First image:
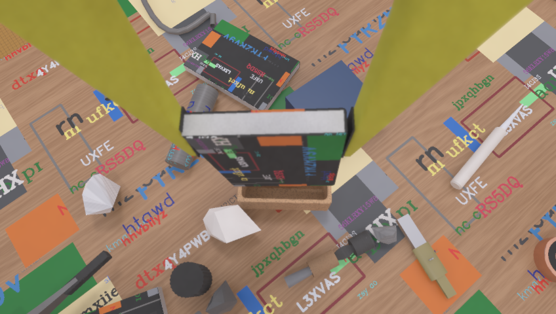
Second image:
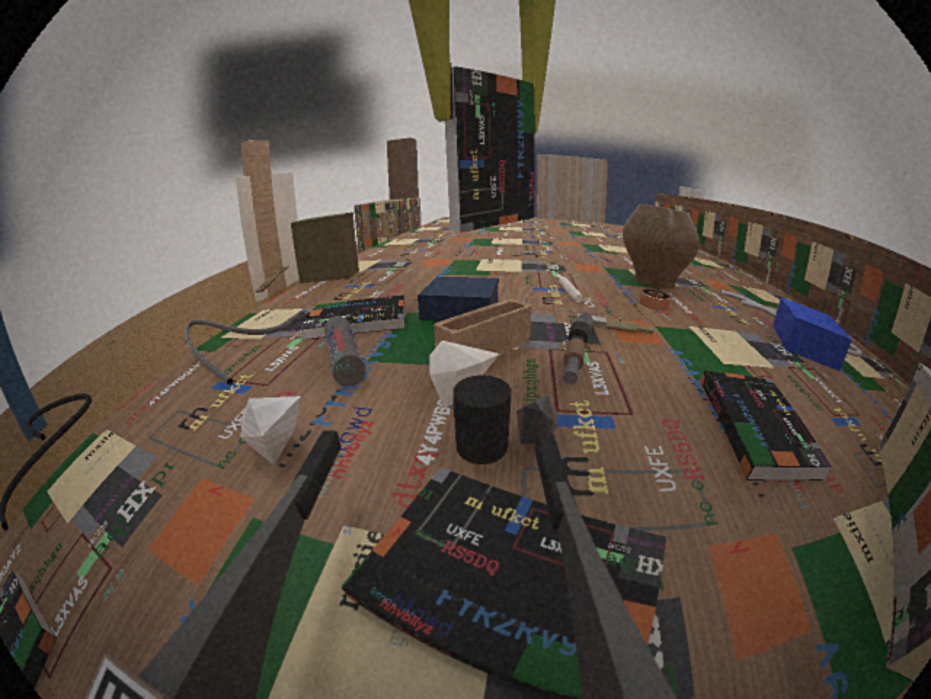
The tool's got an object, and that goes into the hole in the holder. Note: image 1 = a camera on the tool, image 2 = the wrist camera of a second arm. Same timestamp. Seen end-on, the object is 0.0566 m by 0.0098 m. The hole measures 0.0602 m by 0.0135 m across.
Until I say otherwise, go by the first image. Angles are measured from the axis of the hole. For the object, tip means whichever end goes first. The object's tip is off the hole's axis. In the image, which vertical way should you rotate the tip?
Down
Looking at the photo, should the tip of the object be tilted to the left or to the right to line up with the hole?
To the left.
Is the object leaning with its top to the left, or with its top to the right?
Top to the left
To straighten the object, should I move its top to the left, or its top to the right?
Top to the right
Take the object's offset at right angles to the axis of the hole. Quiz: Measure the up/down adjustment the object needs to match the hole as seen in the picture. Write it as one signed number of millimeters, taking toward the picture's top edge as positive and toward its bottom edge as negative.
+7.2 mm
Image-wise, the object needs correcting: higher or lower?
Higher
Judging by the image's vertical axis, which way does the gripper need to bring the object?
Up
